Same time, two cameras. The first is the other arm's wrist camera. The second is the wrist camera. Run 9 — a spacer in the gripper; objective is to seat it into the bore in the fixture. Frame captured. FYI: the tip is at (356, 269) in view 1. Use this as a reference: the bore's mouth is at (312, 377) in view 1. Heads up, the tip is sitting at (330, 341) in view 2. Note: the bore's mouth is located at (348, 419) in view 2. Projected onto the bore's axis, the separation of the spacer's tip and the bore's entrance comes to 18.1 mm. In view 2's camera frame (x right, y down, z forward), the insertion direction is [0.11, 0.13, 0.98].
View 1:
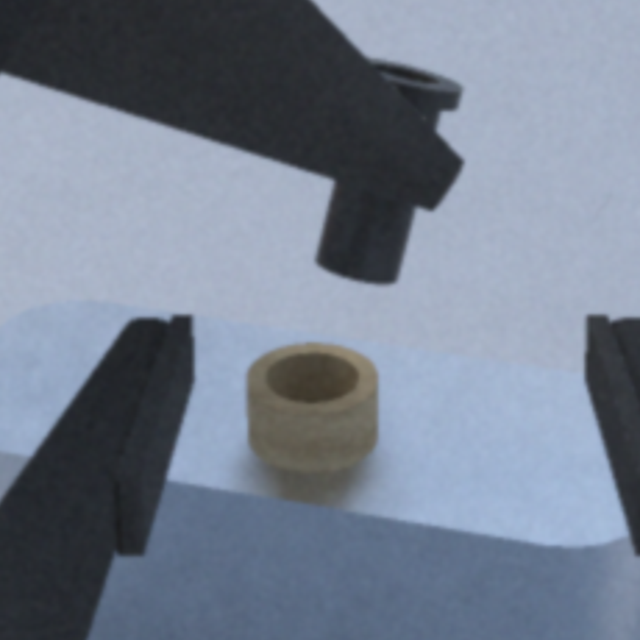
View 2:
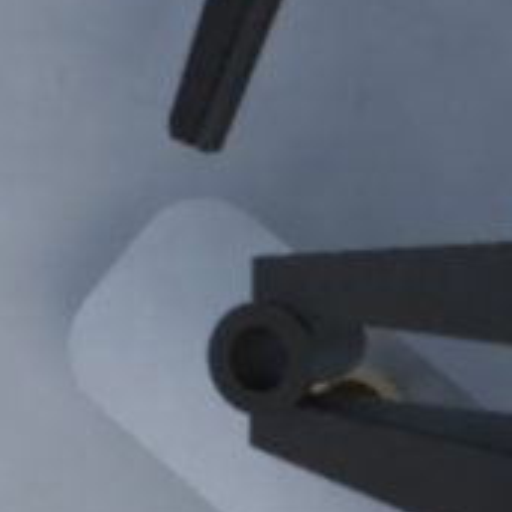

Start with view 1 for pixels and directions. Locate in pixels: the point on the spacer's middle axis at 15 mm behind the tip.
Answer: (392, 128)

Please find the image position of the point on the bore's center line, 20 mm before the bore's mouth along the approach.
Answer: (309, 215)

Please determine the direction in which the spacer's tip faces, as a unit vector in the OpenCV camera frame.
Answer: [-0.24, 0.93, 0.29]

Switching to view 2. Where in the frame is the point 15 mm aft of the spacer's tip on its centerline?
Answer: (280, 353)

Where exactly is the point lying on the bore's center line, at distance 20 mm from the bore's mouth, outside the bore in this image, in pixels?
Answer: (340, 424)

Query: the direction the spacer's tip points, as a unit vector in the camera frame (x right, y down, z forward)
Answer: [0.41, 0.00, 0.91]

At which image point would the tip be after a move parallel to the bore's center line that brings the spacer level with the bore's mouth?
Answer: (338, 345)

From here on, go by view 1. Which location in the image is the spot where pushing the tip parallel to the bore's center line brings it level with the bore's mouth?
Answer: (356, 418)

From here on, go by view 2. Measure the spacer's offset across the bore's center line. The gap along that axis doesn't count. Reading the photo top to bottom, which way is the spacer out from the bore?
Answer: Toward the top

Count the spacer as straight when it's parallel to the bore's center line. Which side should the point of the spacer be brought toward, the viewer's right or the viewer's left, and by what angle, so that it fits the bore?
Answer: The viewer's left, 18°

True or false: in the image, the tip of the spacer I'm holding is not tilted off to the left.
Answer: True

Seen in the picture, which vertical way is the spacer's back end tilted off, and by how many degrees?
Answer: Down, 7°

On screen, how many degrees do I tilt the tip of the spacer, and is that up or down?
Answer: 7°, down
